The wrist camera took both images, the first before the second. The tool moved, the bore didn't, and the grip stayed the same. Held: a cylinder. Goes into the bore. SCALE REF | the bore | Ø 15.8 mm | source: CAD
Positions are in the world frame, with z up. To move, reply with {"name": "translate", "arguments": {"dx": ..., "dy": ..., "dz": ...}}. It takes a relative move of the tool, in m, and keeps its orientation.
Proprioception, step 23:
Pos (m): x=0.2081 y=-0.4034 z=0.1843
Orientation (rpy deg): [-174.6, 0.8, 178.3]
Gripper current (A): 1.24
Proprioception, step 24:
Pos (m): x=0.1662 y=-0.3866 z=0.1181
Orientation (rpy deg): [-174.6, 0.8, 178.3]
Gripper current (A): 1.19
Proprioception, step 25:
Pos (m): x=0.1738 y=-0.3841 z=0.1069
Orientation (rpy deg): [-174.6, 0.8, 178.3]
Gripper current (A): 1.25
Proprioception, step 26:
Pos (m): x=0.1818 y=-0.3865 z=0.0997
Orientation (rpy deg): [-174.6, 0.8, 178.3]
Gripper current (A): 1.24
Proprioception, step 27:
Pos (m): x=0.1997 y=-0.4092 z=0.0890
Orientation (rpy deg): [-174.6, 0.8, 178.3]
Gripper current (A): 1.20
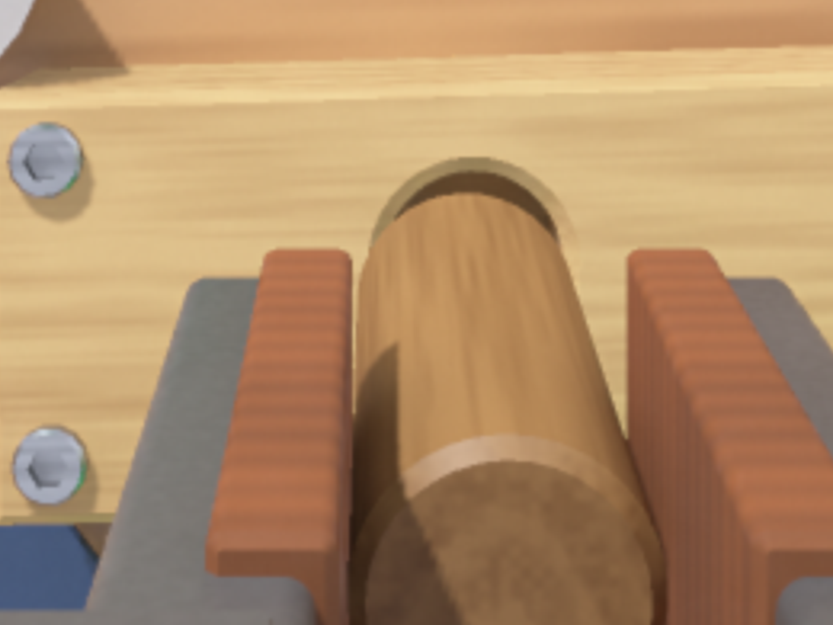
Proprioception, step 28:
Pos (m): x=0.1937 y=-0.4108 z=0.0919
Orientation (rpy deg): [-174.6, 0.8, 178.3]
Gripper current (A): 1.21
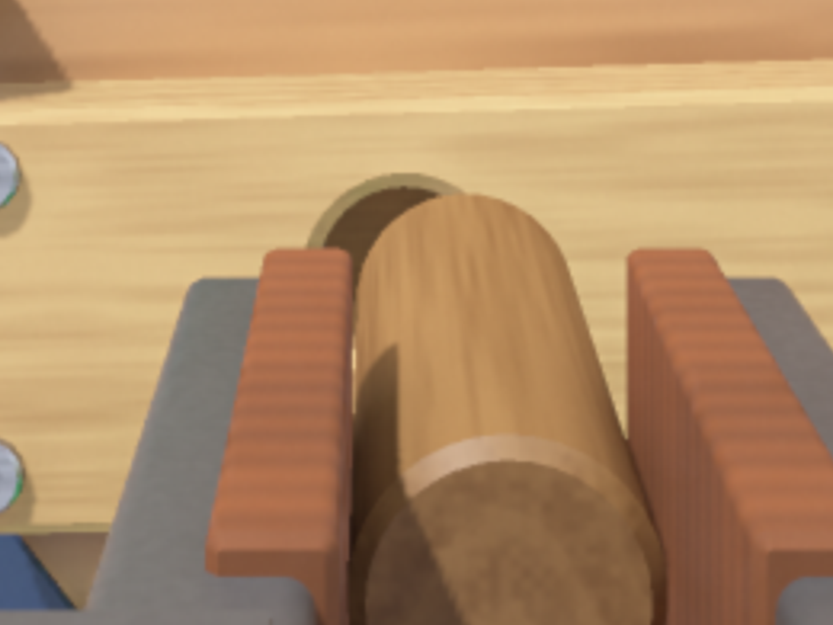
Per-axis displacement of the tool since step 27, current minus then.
x=-0.0060 y=-0.0016 z=0.0029
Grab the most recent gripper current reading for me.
1.21 A
